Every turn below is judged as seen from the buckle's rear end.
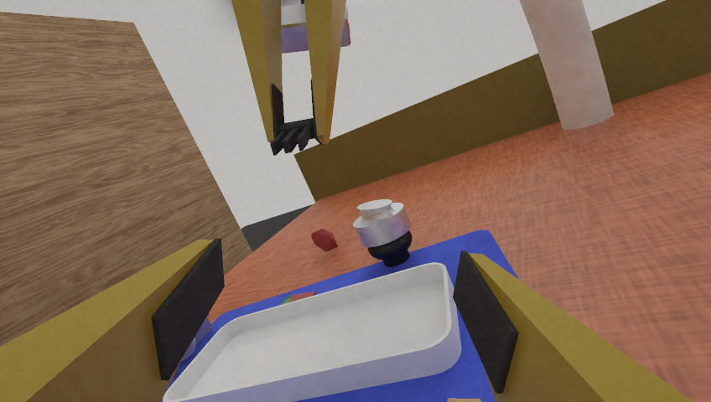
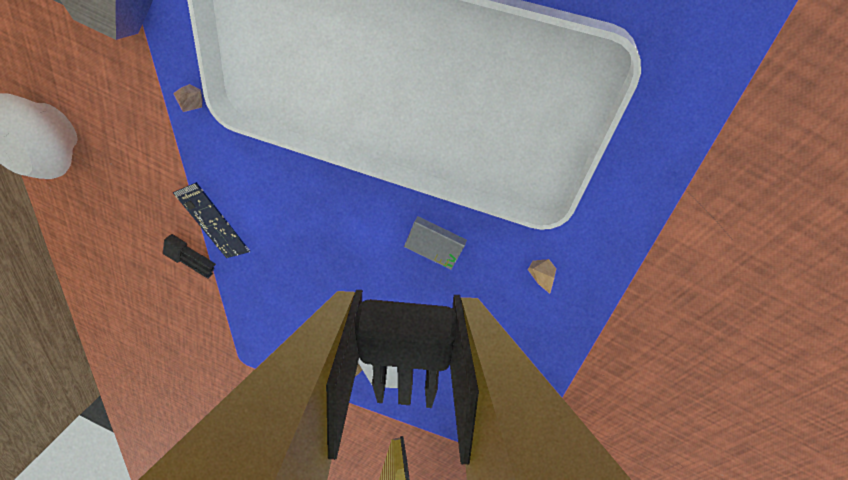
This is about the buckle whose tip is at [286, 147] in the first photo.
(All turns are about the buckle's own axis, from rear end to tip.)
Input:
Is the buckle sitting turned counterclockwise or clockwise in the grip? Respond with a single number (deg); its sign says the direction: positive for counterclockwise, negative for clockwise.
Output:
-4
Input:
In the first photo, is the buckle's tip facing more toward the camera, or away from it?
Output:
toward
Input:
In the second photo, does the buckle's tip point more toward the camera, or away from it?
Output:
away
